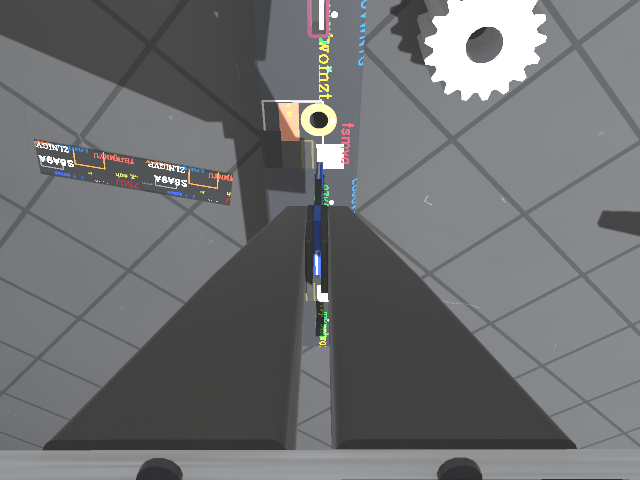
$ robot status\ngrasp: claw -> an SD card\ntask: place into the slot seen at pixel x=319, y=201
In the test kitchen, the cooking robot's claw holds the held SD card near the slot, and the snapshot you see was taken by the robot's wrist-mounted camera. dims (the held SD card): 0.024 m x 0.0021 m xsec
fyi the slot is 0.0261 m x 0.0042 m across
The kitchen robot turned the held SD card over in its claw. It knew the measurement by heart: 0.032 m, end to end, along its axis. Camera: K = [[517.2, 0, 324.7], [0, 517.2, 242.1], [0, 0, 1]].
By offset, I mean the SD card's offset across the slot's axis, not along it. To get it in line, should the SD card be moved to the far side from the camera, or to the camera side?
To the far side from the camera, 15.2 mm.
